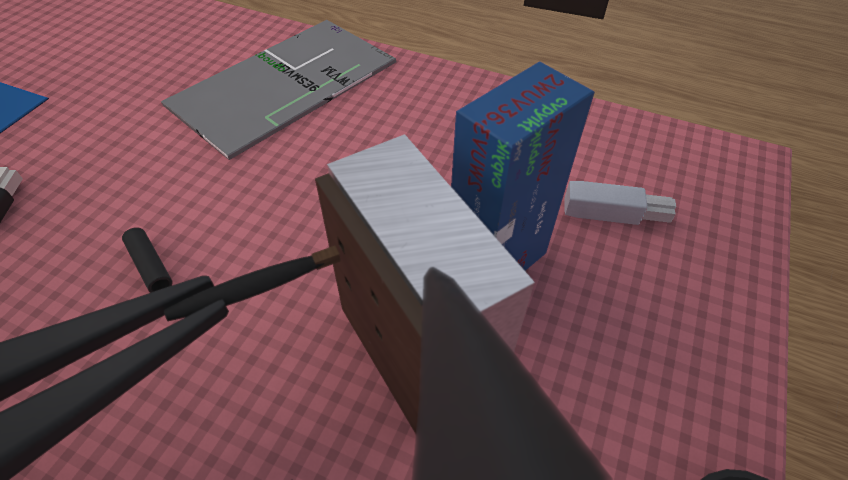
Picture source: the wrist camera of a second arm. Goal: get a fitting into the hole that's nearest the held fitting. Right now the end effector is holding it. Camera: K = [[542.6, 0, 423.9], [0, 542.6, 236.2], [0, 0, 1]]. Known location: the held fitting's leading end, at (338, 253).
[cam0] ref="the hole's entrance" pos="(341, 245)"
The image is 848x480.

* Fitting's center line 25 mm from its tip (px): (267, 278)
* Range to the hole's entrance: 19.1 cm
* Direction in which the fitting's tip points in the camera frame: [0.90, -0.33, 0.28]
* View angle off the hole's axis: 79°
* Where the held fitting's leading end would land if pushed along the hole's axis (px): (342, 251)
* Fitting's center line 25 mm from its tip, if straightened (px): (269, 283)
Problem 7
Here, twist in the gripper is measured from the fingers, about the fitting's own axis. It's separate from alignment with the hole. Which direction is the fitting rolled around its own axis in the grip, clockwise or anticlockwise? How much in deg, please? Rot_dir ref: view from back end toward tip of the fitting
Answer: Can't tell exactly from this view: probably between 30° clockwise and 9° anticlockwise. A closer look or another angle would help.
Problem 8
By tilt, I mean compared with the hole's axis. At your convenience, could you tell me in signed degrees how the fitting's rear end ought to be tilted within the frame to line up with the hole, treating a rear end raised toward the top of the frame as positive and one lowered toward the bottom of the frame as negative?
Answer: -4°
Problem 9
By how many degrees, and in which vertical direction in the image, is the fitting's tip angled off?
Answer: 4° down
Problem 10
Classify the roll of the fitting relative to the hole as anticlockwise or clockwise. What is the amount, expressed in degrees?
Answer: Unclear from this view: somewhere between 25° clockwise and 14° anticlockwise. A closer look or another angle would help.
